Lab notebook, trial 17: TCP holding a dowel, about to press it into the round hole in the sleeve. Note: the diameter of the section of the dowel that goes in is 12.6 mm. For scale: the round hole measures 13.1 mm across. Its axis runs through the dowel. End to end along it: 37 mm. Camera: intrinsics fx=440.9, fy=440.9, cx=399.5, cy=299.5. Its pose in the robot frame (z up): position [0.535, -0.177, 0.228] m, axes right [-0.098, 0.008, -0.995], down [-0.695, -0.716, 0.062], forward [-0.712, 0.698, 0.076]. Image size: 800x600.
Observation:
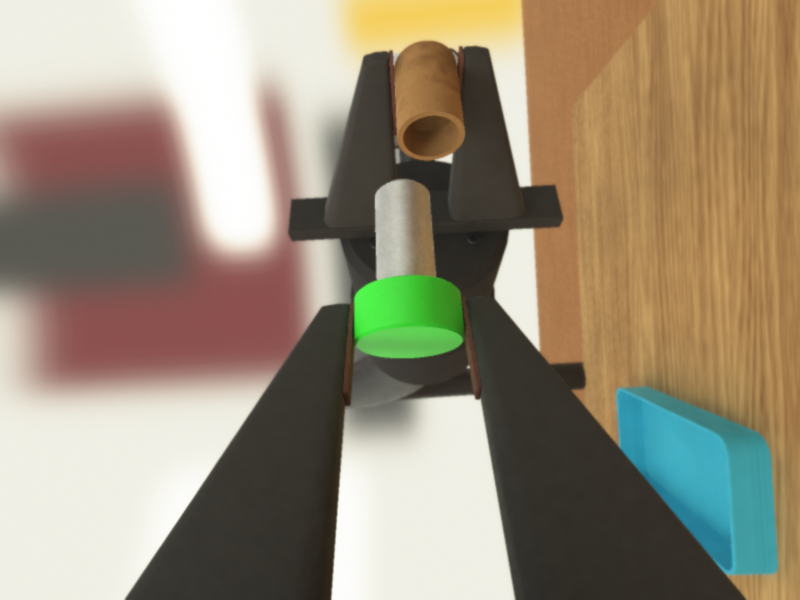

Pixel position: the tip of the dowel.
(402, 191)

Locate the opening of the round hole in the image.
(431, 137)

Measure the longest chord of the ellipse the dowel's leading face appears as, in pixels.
40

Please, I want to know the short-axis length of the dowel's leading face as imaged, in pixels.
25

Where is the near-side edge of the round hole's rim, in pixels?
(430, 115)

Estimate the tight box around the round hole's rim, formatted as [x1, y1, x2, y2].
[403, 115, 459, 156]

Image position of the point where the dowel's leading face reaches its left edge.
(381, 193)

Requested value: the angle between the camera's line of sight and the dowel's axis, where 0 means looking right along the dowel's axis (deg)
53

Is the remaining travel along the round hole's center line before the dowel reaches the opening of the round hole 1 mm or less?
no

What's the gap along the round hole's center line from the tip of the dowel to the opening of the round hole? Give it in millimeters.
11 mm

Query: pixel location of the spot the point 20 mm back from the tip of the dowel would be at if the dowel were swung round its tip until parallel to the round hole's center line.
(405, 268)

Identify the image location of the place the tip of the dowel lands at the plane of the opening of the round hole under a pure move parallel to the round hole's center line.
(400, 153)

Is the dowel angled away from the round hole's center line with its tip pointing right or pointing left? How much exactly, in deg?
0°

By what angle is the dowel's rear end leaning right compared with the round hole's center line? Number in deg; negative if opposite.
0

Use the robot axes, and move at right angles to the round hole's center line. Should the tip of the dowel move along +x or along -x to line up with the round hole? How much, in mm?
4 mm +x

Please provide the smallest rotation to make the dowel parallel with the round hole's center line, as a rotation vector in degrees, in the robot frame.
[0, 0, 0]

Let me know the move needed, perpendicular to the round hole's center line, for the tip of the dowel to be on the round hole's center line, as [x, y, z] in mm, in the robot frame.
[4.0, -1.5, -7.6]

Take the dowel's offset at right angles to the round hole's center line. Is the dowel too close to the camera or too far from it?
Too far

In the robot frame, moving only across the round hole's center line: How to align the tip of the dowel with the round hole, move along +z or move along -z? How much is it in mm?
8 mm -z
